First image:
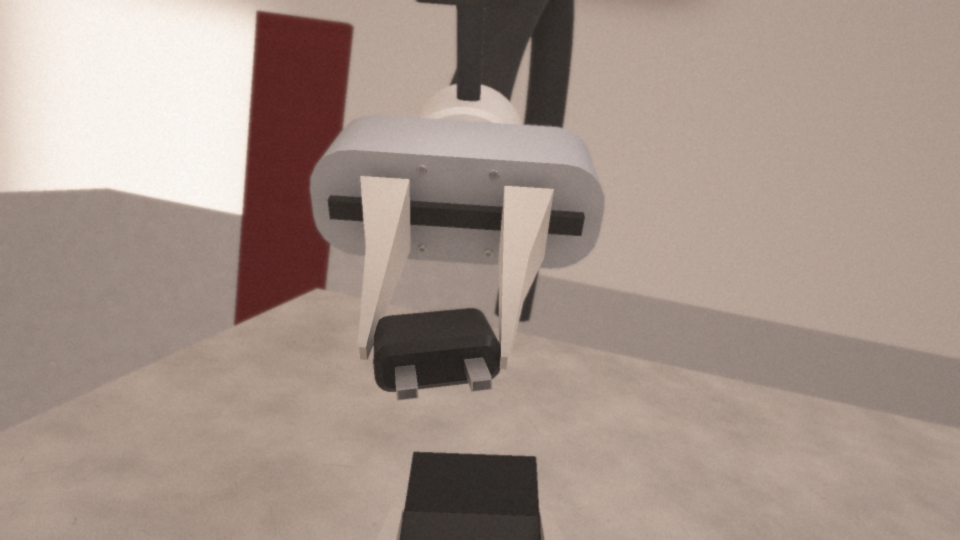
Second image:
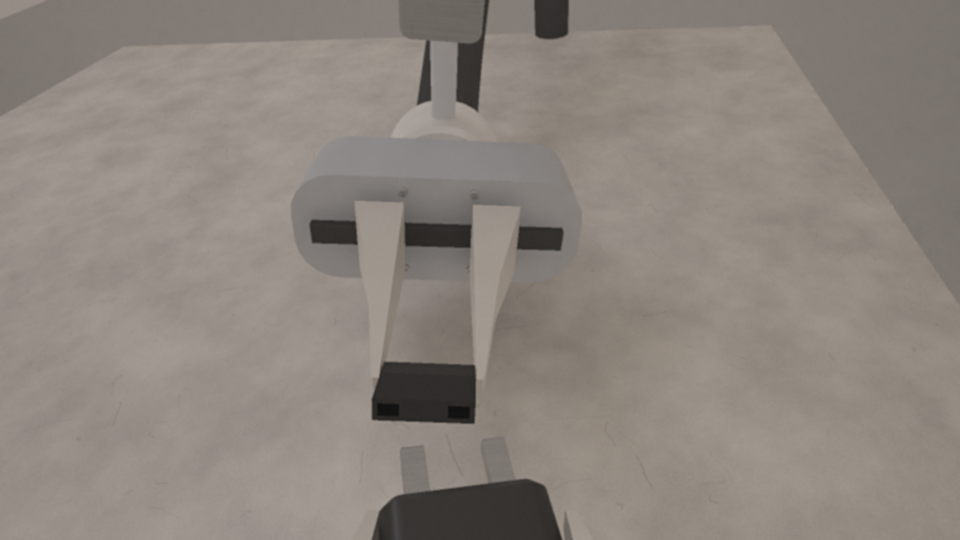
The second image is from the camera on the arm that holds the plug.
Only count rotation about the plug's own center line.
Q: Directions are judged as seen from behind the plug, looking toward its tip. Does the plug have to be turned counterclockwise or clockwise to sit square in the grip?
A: counterclockwise
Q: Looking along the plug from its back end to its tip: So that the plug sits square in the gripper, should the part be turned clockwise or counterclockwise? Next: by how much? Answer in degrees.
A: counterclockwise, 5.9°
